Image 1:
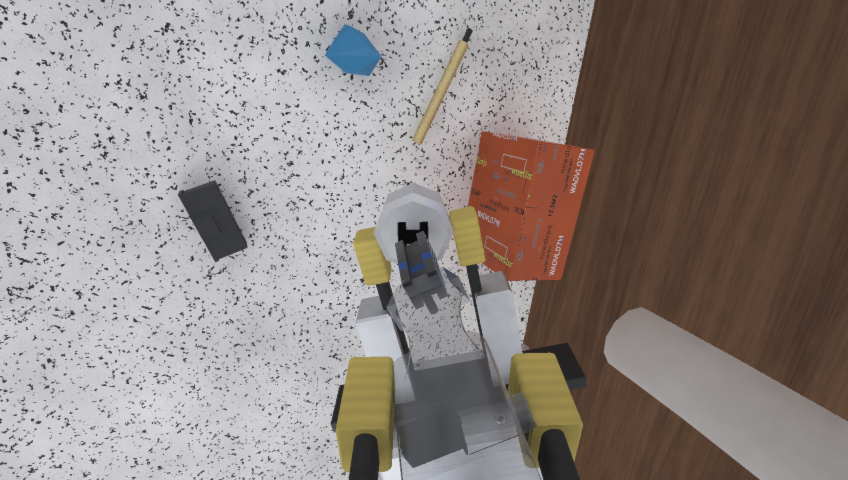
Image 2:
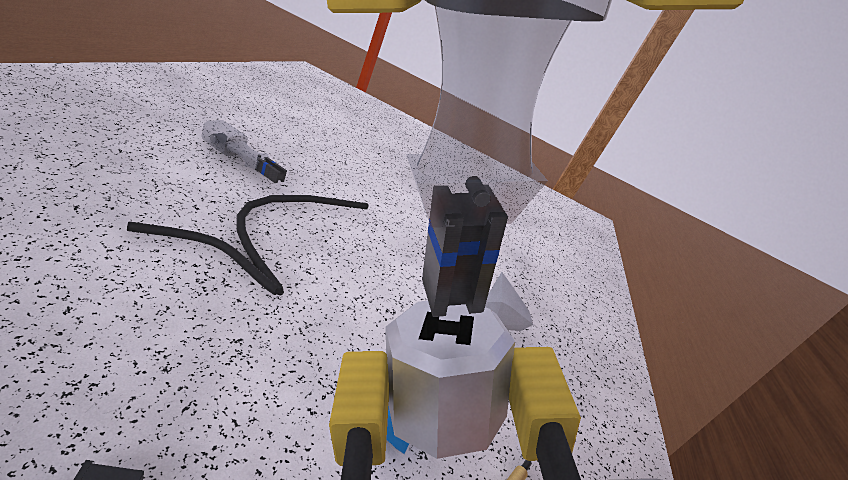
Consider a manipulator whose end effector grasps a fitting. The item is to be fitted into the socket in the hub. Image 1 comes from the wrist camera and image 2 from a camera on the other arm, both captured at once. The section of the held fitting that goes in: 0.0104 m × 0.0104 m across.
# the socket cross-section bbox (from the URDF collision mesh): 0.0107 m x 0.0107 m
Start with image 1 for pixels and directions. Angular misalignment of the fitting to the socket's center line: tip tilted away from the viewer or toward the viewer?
Toward

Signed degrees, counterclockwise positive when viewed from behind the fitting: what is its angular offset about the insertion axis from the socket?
+23

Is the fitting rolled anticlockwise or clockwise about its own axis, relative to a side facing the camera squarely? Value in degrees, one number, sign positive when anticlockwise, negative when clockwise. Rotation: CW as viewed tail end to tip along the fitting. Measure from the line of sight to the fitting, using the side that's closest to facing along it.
+11

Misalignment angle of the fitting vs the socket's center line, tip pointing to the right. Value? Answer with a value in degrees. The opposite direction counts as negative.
-8

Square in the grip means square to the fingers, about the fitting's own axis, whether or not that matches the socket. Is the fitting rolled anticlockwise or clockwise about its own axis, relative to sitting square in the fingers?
Anticlockwise

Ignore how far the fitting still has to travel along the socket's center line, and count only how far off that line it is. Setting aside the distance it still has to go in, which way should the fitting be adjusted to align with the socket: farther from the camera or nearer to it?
Nearer

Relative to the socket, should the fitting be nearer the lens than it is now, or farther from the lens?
Nearer

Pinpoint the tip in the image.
x=415, y=248

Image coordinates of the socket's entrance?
x=413, y=236

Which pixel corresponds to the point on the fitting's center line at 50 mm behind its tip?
x=442, y=359

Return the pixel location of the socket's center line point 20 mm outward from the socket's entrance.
x=412, y=255

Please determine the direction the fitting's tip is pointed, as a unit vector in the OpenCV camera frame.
[-0.14, -0.50, 0.85]

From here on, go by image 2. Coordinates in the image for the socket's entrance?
x=447, y=327

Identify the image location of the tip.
x=451, y=296

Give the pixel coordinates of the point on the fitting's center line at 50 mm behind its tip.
x=501, y=30

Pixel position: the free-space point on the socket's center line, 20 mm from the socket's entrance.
x=450, y=241

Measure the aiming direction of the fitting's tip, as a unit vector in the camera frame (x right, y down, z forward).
[-0.09, 0.79, 0.61]

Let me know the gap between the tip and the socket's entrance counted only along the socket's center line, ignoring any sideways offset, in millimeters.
8.5 mm

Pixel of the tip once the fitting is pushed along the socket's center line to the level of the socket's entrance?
x=450, y=331

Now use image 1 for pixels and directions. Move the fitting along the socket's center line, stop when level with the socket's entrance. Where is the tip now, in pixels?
x=415, y=240
